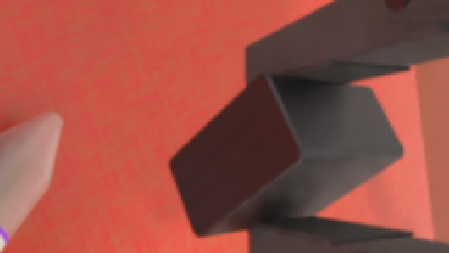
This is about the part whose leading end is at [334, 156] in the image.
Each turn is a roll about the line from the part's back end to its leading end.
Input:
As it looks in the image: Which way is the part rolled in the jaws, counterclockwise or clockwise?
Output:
Counterclockwise
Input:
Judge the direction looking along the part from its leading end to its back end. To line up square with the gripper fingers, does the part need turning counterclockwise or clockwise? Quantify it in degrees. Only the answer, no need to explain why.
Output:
Counterclockwise, 29 deg
